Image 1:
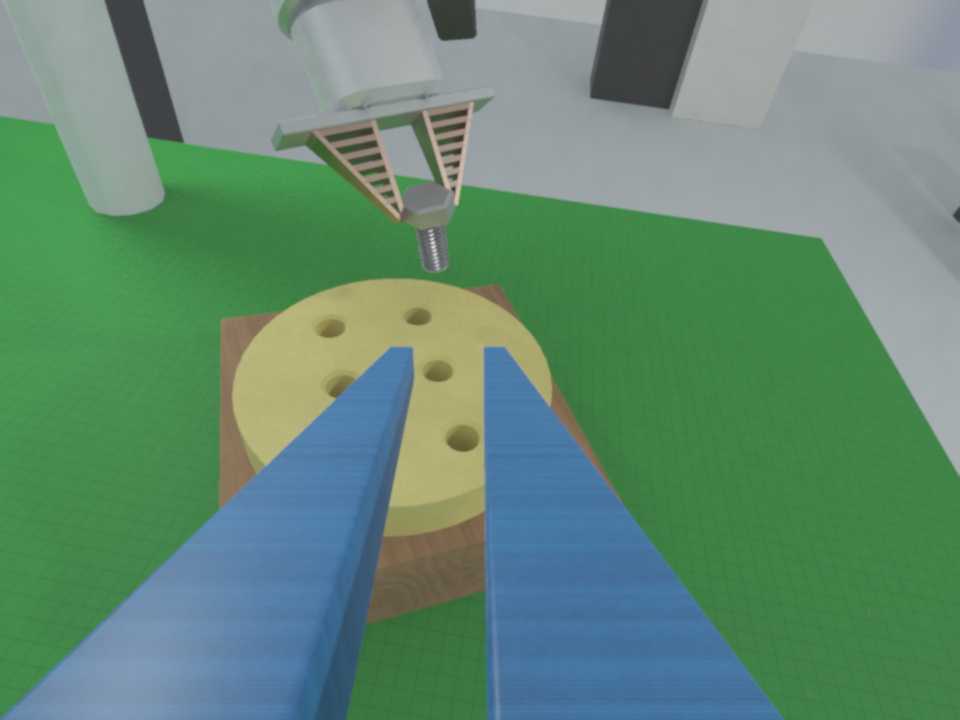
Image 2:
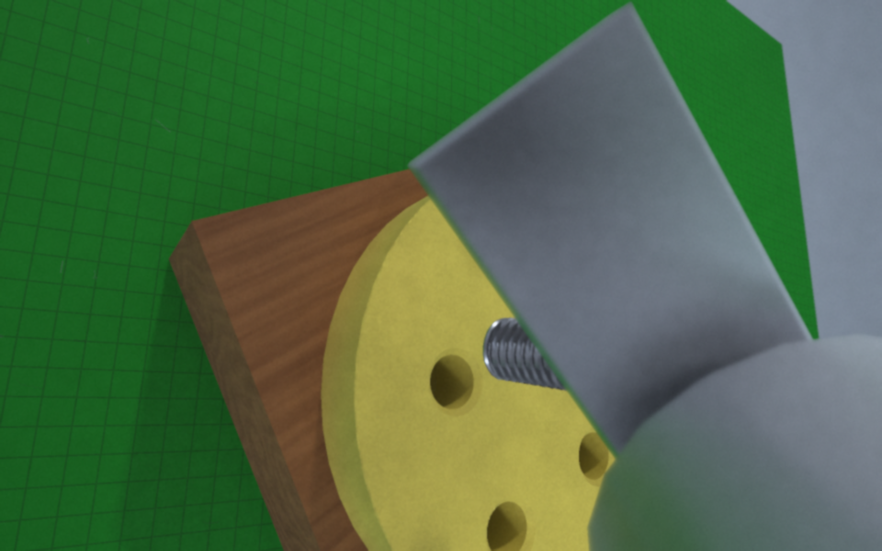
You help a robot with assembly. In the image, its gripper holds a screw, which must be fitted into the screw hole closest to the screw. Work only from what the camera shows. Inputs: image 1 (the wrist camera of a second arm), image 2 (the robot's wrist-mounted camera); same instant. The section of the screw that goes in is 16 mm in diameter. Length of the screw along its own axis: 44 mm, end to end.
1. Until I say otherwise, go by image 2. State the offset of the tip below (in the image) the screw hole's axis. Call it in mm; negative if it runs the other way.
-9

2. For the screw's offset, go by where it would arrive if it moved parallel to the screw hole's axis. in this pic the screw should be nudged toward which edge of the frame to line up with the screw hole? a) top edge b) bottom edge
b

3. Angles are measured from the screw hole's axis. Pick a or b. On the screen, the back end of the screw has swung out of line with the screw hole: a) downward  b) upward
a

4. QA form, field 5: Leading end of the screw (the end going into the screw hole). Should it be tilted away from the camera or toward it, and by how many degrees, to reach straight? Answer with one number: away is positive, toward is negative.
6°

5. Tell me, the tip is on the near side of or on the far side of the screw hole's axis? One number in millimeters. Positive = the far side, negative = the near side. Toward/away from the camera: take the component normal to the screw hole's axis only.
-8
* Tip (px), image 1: (435, 264)
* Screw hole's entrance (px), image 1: (417, 313)
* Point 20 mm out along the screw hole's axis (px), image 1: (417, 286)
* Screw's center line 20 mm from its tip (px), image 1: (431, 234)
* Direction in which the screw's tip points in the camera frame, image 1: [0.05, 0.65, 0.76]
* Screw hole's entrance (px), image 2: (456, 381)
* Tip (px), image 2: (503, 348)
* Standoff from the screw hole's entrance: 31 mm
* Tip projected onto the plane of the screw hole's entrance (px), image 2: (434, 353)
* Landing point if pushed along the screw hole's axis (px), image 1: (434, 307)

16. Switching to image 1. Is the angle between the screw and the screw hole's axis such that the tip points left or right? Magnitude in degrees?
8° right

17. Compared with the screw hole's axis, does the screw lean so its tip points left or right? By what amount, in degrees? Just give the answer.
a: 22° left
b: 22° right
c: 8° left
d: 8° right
d

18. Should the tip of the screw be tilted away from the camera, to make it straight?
No

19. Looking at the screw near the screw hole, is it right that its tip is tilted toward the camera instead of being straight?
No
